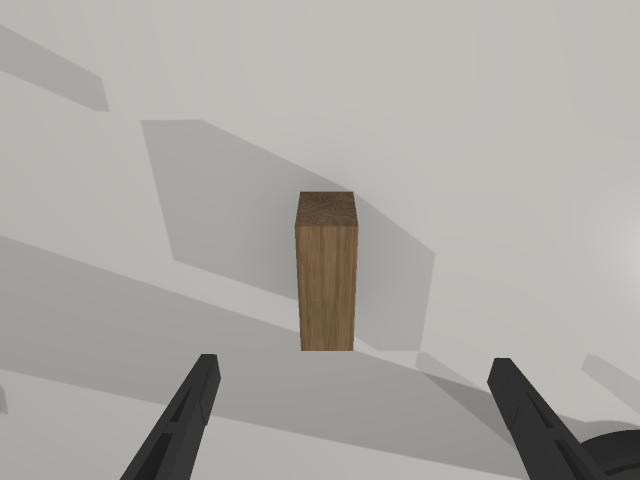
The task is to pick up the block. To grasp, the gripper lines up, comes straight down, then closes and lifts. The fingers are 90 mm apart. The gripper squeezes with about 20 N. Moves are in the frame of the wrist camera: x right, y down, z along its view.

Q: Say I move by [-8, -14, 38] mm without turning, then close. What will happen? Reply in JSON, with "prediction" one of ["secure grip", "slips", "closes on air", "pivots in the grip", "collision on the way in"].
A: {"prediction": "closes on air"}

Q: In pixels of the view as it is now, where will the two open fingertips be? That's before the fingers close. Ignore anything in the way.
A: [224, 304] and [433, 307]

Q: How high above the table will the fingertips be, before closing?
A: 38 mm
